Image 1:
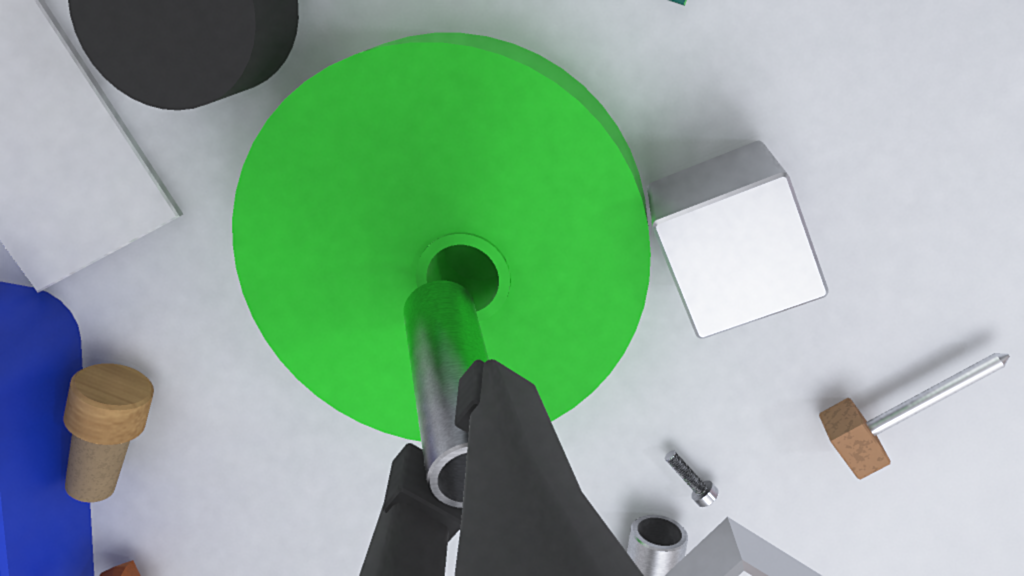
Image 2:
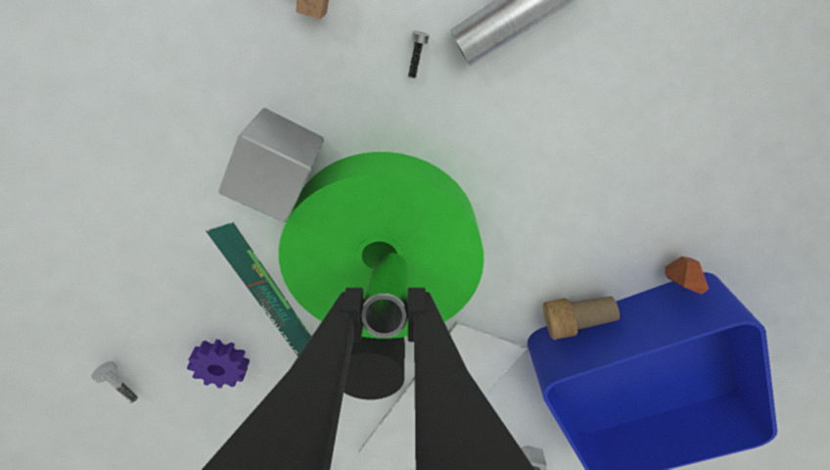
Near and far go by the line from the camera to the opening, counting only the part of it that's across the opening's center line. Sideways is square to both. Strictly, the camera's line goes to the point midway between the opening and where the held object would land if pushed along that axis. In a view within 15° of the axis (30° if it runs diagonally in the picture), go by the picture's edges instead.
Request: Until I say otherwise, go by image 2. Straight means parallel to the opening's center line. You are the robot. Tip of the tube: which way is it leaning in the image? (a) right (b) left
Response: a
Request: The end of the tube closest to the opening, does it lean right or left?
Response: It leans right.
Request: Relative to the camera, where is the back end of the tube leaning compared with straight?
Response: Toward the camera
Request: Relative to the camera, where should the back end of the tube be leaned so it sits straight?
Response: Away from the camera
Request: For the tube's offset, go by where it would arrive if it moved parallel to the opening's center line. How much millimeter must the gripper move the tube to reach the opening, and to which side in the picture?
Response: 5.8 mm to the left
